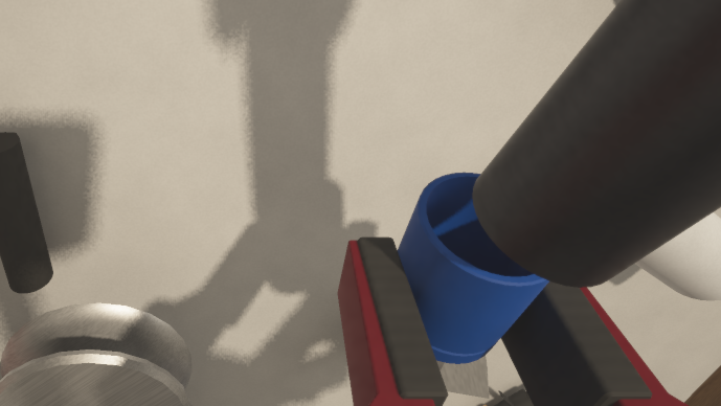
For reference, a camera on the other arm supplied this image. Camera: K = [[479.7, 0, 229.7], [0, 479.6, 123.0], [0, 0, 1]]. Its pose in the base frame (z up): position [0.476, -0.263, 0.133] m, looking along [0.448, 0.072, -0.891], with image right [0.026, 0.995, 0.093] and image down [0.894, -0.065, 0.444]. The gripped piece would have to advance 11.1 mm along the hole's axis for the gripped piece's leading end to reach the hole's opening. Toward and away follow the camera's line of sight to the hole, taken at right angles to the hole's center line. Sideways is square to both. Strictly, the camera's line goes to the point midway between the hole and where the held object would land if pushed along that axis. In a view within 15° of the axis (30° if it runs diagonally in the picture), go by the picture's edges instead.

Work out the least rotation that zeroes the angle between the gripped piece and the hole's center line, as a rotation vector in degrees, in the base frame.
[1, -5, 5]
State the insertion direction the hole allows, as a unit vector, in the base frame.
[0.96, 0.00, -0.27]
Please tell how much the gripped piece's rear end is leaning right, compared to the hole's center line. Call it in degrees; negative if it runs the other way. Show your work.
Tip at [539, 223]
30 mm back along its center line: [679, 94]
If it were straight, that would be at [642, 80]
The difference has a component of 40.3 px right
At about 10.09 px/mm, that's 40.3 / 10.09 = 4.0 mm
Its rear end leans asin(4.0 / 30) = 8° that way, so its tip points left
So: 8
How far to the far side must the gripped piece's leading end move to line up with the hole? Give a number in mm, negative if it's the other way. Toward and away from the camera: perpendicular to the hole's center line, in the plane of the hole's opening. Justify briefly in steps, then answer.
Tip at [539, 223], hole at [489, 222]
Gap along the axis ≈ 11.1 mm
Pushed straight in, it lands at [513, 259]
Its miss has a component of 20.2 px to the near side
Scale that way ≈ 3.83 px/mm
Offset = 20.2 / 3.83 = 5.3 mm
So: 5.3
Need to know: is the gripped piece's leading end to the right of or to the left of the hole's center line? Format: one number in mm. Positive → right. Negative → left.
6.7
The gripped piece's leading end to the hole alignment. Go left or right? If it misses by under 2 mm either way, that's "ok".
left
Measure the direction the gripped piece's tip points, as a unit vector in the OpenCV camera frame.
[-0.10, 0.68, 0.73]
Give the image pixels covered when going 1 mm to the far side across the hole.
3.7
